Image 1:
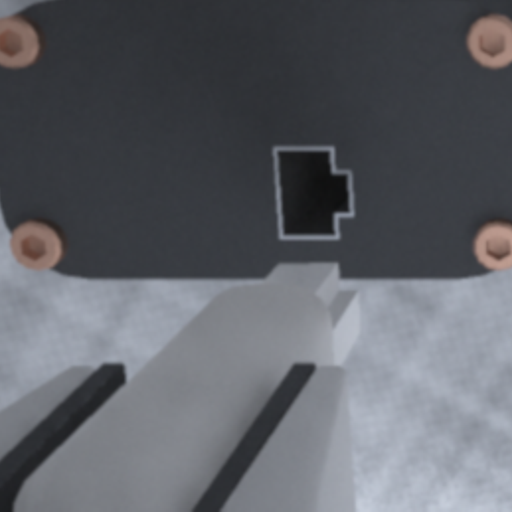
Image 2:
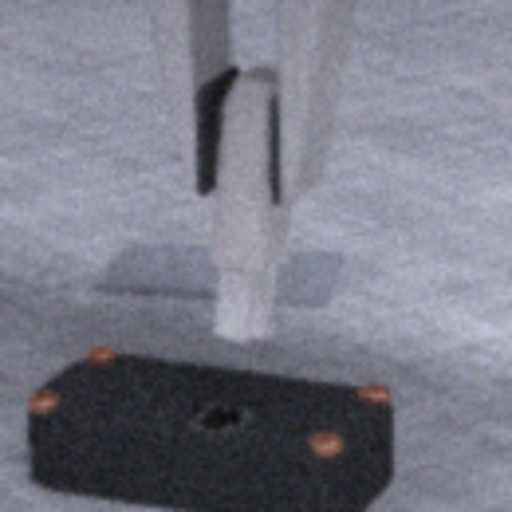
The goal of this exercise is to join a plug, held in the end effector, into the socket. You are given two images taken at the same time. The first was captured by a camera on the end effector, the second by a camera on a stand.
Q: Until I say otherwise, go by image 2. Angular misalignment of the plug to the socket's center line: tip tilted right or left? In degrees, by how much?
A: left, 6°
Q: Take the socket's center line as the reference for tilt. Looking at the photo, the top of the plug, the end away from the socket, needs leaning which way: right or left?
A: left
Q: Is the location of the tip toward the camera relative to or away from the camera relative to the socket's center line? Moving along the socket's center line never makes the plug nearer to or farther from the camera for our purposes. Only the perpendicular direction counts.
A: toward
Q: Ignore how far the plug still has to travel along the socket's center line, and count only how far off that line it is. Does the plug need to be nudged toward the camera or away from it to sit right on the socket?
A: Away from it
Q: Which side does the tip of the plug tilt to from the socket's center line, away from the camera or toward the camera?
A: toward
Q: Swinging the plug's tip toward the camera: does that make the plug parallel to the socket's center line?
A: no
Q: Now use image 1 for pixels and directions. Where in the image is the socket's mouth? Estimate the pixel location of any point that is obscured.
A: [306, 193]
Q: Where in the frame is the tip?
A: [311, 311]
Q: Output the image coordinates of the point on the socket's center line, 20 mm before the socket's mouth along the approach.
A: [246, 250]
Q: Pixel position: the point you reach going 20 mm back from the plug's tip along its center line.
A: [253, 390]
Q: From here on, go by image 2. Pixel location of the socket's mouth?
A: [219, 418]
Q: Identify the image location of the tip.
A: [240, 331]
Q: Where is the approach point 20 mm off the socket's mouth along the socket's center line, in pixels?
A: [217, 327]
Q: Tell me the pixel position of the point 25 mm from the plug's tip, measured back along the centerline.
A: [252, 212]
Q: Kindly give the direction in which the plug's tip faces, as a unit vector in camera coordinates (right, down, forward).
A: [-0.10, 0.97, 0.22]
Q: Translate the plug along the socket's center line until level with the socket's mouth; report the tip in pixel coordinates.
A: [242, 435]
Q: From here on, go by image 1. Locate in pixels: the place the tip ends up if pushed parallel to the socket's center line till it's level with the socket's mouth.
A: [367, 238]
